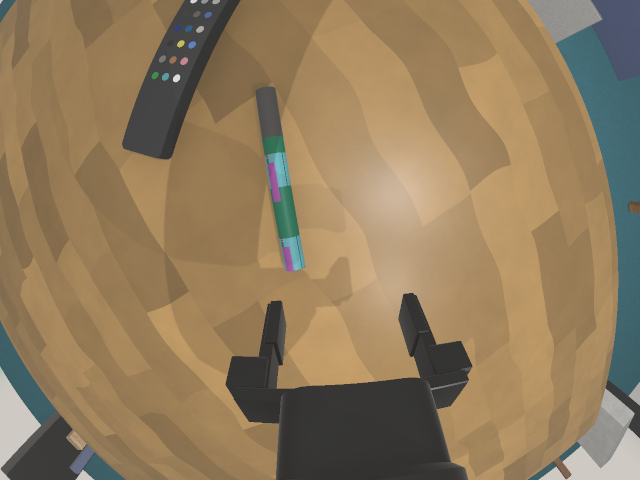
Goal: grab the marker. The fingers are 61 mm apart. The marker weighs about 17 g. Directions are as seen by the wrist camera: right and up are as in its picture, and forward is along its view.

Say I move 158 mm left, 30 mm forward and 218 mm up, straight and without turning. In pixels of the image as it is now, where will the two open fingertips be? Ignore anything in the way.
[133, 49] and [187, 30]

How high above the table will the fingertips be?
12 mm

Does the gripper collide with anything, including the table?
Yes

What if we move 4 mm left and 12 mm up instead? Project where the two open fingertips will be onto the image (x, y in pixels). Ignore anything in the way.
[277, 290] and [394, 284]

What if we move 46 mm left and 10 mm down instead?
[204, 326] and [312, 326]

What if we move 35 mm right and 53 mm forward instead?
[343, 293] and [424, 287]

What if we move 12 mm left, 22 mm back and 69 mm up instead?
[249, 170] and [388, 164]

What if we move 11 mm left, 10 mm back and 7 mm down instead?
[260, 331] and [384, 326]

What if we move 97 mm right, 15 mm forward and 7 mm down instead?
[446, 313] and [519, 301]

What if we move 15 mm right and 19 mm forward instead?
[313, 305] and [413, 298]

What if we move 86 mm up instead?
[284, 149] and [398, 146]
